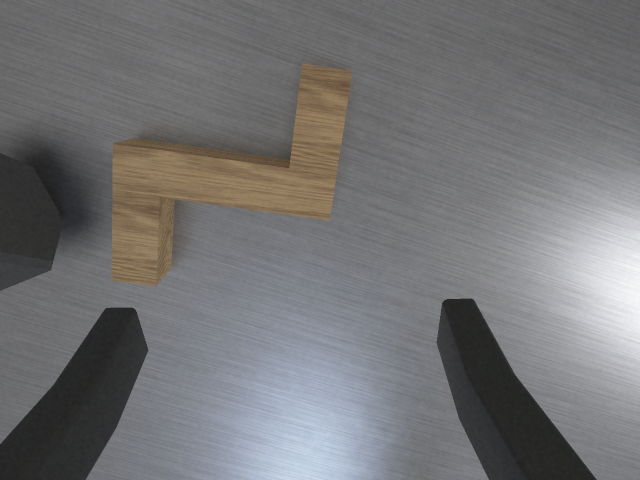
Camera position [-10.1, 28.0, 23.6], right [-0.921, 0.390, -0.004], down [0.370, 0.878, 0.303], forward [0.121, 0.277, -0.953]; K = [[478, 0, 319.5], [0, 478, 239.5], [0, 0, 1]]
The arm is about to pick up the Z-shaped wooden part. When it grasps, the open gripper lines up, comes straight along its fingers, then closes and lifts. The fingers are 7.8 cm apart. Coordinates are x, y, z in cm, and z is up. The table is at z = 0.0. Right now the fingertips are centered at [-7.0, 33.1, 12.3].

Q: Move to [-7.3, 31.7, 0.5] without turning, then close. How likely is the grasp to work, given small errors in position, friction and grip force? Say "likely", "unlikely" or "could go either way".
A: unlikely

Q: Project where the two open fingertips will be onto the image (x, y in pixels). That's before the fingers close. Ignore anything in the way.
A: [221, 187] and [379, 183]

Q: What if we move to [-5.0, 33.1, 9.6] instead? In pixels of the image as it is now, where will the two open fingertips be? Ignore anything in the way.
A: [117, 312] and [359, 305]

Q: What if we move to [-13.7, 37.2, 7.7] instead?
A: [405, 298] and [621, 292]
